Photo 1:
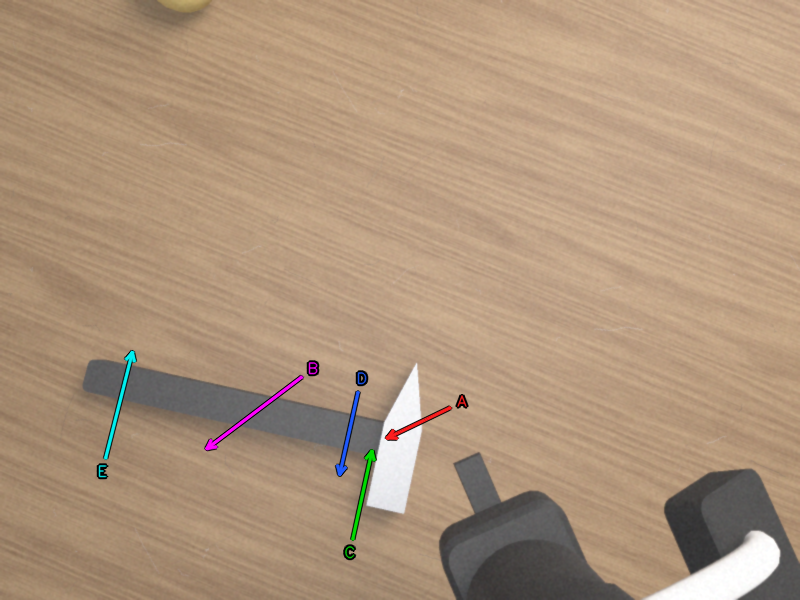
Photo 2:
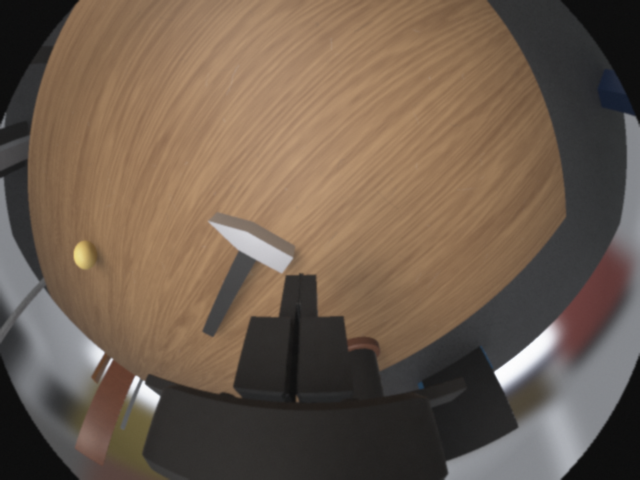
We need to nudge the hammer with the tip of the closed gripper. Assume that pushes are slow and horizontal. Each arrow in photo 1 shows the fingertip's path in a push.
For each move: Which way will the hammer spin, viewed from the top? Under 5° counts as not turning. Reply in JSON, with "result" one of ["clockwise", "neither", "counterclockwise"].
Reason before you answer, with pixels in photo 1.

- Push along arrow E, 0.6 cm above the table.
Center of mass: [378, 442]
Path: [105, 458] to [132, 352]
Looking along the push, its line passes 19.7 cm left of the center of mass.
Pushing on the left turns it clockwise.
Answer: {"result": "clockwise"}
